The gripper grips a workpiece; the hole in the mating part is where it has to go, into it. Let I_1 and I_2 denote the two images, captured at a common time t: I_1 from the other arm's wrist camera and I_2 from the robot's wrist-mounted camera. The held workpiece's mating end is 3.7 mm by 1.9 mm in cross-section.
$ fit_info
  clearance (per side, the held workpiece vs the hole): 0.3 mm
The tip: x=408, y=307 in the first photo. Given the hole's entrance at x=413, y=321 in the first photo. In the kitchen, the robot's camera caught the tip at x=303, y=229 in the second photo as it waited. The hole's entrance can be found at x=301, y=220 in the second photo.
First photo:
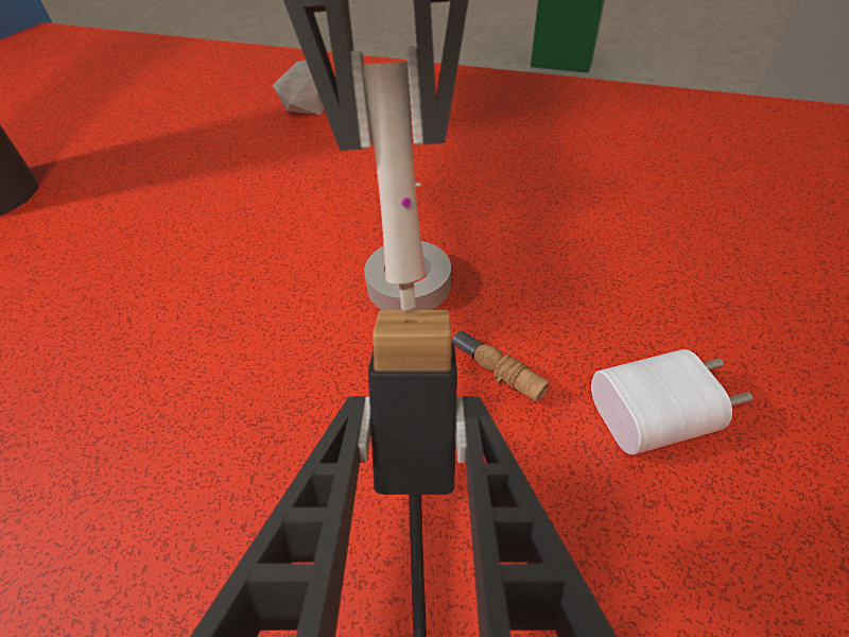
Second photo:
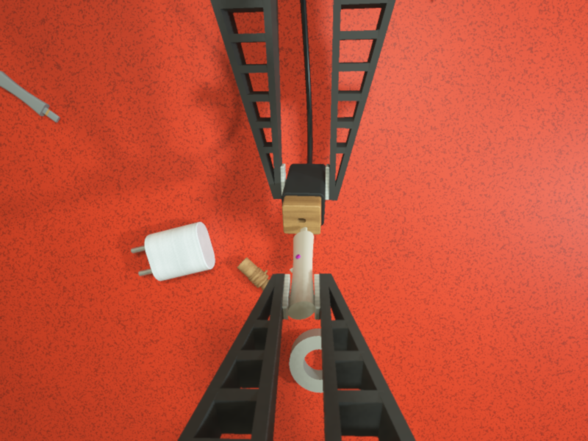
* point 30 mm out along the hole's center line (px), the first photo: x=411, y=191
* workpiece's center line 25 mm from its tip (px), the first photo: x=399, y=204
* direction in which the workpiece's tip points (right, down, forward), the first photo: [0.07, 0.90, 0.44]
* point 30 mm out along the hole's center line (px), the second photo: x=294, y=262
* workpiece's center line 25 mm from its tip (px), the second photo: x=302, y=261
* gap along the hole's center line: 2.1 mm
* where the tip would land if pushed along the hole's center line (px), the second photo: x=304, y=226
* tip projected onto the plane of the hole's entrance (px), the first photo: x=408, y=315
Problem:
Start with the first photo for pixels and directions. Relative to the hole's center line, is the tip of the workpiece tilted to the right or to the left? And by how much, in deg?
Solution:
right, 4.1°
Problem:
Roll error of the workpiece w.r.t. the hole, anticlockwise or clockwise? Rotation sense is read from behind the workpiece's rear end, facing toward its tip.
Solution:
anticlockwise
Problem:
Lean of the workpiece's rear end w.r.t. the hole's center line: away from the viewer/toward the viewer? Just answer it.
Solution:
toward
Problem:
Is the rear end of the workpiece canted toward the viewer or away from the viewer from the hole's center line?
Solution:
toward
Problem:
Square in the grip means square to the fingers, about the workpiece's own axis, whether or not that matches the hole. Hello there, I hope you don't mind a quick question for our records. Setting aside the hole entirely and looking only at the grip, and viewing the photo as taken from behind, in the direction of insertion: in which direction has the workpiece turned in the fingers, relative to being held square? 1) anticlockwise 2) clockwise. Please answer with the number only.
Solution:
1
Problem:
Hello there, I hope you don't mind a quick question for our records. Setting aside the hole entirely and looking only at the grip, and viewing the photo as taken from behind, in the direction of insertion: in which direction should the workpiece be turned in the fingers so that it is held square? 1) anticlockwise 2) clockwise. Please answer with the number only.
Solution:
2
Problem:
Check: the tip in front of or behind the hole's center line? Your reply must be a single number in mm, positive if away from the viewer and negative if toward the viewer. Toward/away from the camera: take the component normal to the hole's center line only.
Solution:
3.6
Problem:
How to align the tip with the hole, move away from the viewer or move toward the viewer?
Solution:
toward
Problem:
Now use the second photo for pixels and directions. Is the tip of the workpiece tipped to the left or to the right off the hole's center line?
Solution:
left
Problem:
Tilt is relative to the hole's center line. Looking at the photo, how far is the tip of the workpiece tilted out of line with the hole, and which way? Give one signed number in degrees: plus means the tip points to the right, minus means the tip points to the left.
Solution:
-3.3°
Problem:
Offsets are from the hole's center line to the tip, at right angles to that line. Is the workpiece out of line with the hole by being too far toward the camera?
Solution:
No
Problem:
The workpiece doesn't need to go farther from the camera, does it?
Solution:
No, it doesn't.
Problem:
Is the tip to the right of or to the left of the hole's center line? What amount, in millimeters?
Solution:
right, 1.6 mm
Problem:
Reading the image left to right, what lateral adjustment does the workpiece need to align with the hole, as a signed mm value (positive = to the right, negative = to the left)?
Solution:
-1.6 mm
